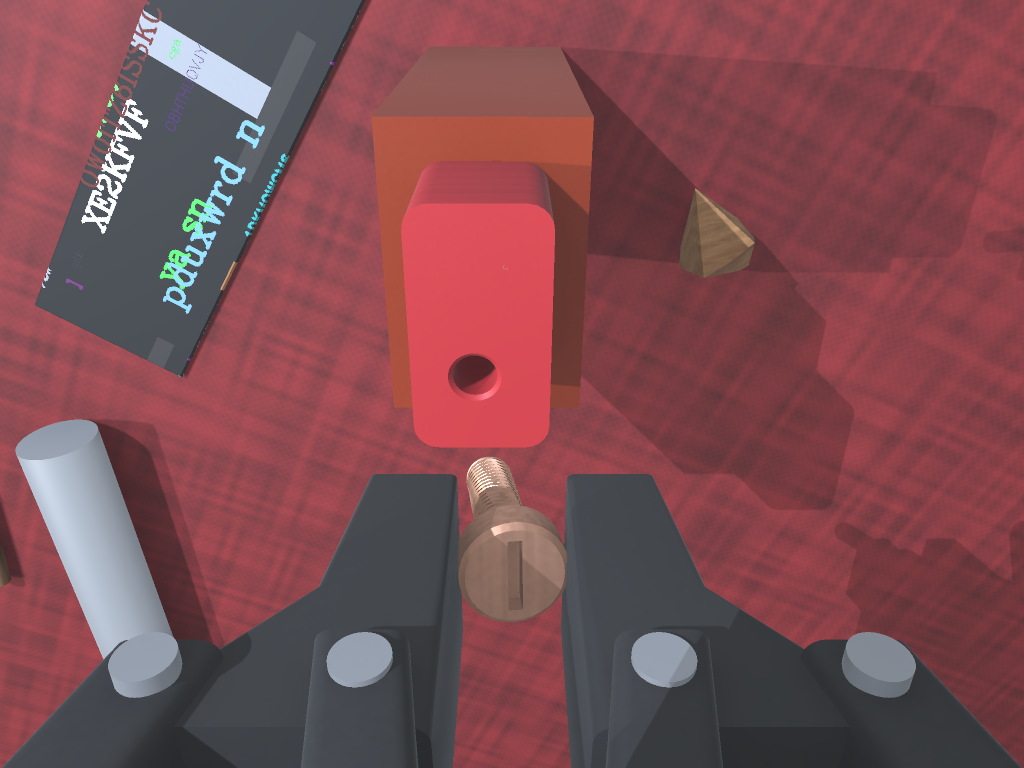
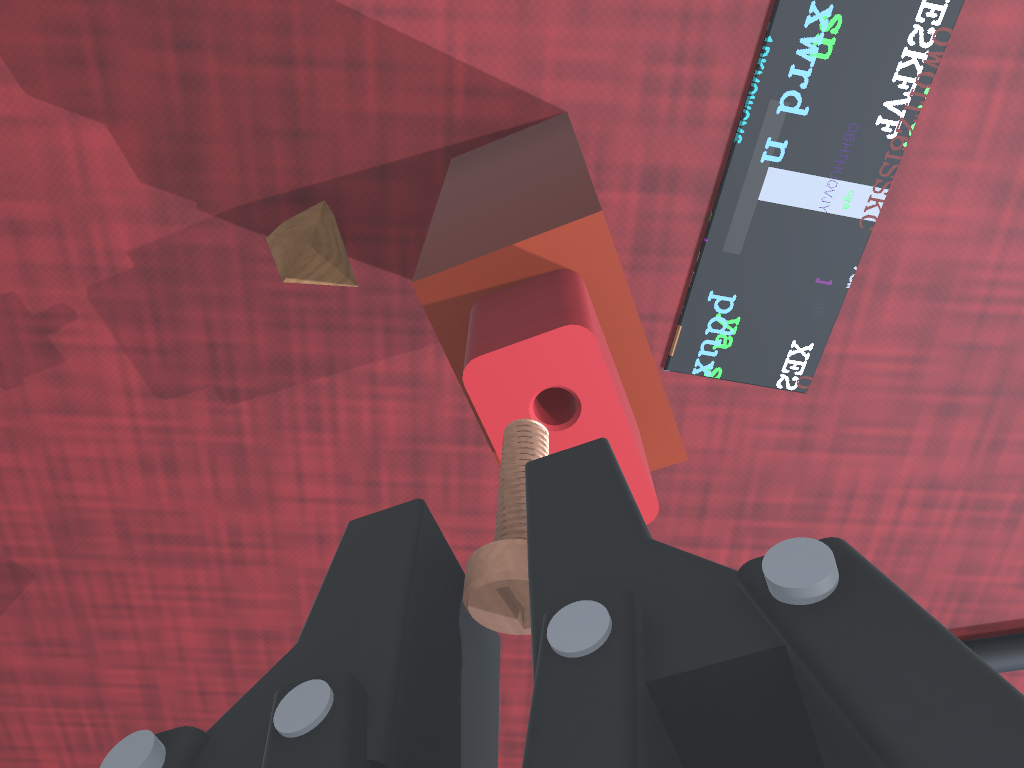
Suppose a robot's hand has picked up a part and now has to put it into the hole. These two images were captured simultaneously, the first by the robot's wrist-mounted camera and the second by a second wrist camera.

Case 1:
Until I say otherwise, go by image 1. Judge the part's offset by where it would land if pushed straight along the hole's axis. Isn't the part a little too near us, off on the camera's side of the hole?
No
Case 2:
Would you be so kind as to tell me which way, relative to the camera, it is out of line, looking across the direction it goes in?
Away from the camera
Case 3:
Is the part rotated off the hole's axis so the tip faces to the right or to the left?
Left
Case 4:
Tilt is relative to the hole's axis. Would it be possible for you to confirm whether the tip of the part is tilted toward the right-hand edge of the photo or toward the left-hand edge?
It is tilted toward the left-hand edge.
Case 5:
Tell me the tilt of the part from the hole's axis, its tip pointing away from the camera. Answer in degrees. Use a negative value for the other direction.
+12
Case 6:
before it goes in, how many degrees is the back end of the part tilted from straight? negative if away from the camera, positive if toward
+12°
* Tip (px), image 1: x=488, y=476
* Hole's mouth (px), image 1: x=474, y=377
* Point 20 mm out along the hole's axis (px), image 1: x=468, y=454
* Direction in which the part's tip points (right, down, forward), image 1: [-0.13, -0.29, 0.95]
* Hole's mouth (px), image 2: x=555, y=408
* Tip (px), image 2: x=526, y=433
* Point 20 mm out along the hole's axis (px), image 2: x=562, y=487
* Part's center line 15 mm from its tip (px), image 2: x=521, y=528
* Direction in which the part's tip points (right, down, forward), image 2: [0.05, -0.66, 0.75]
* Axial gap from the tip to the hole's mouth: 15.5 mm
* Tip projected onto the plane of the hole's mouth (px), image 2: x=524, y=377
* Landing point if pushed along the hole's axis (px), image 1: x=491, y=415
